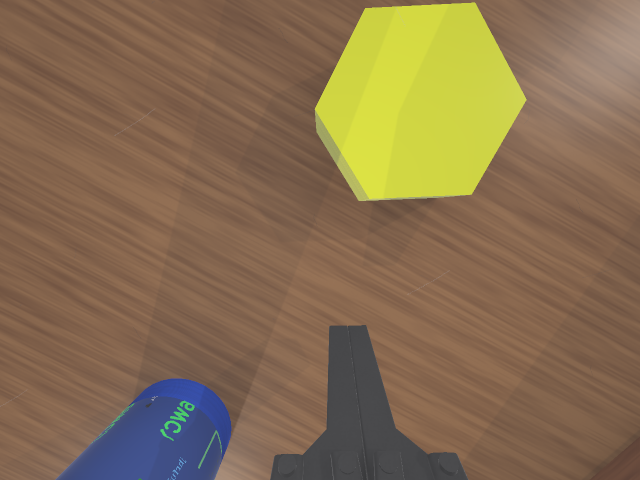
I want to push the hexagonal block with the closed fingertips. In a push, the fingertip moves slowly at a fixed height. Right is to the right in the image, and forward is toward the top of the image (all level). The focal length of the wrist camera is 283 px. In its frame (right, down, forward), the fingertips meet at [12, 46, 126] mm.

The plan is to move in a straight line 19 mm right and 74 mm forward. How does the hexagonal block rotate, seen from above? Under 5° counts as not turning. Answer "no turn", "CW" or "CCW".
no turn

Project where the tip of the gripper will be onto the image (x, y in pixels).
[394, 172]

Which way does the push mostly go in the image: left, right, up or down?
up

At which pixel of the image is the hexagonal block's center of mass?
[407, 118]
